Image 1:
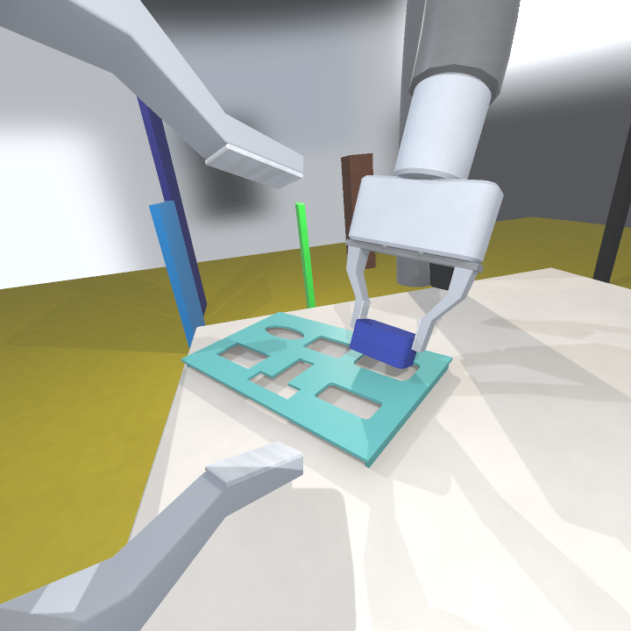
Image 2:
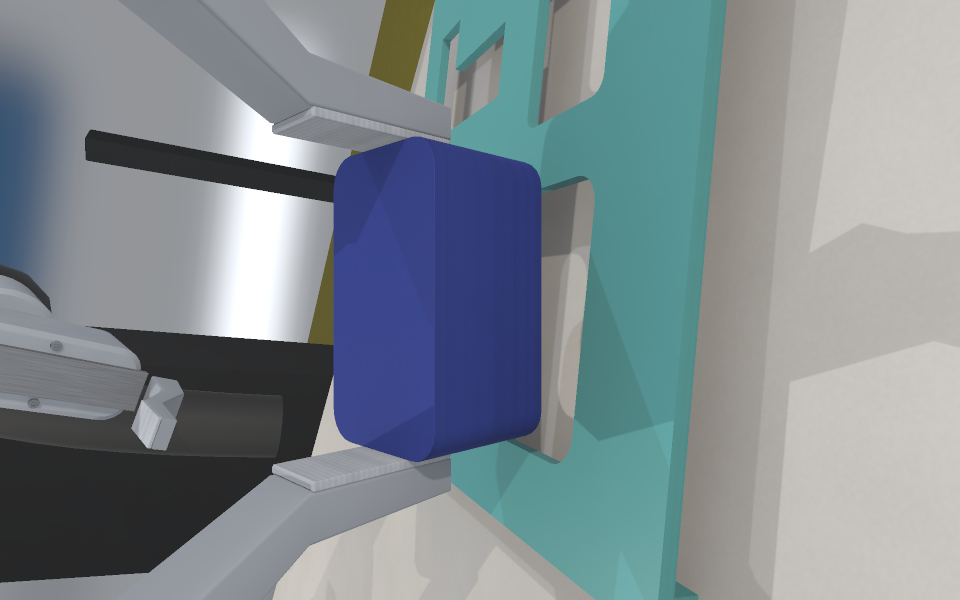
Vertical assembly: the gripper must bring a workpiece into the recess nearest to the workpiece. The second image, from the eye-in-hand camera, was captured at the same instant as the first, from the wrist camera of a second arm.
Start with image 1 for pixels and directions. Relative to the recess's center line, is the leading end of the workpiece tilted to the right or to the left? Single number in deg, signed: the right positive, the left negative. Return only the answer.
-15

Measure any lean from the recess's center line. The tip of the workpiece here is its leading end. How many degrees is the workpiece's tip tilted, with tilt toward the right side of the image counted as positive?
-15°

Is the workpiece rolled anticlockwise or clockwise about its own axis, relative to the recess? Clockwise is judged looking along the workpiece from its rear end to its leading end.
anticlockwise

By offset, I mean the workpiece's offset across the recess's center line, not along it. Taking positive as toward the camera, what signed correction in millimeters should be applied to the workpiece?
-3.4 mm

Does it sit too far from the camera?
No.

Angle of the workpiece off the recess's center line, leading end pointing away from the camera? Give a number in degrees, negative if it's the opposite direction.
-16

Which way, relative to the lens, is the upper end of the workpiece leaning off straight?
Away from the lens
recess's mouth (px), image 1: [385, 364]
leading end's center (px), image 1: [380, 356]
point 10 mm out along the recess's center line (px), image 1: [385, 355]
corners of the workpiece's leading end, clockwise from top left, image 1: [346, 347], [363, 344], [414, 364], [401, 369]
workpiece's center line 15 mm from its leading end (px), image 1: [384, 341]
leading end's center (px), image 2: [485, 299]
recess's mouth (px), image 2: [539, 316]
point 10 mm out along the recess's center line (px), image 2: [499, 312]
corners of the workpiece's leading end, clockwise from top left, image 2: [437, 180], [541, 157], [541, 440], [437, 417]
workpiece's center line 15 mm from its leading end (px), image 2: [433, 299]
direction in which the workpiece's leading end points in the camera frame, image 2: [0.71, 0.00, 0.70]
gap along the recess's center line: 11.1 mm
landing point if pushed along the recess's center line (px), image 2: [529, 304]
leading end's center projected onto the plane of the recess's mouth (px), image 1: [380, 366]

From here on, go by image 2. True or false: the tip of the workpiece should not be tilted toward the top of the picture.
True

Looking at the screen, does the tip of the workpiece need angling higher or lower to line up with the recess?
Lower

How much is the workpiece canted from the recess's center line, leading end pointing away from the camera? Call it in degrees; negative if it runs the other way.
21

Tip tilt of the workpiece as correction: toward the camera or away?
As correction, the tip should be tilted 21° toward the camera.
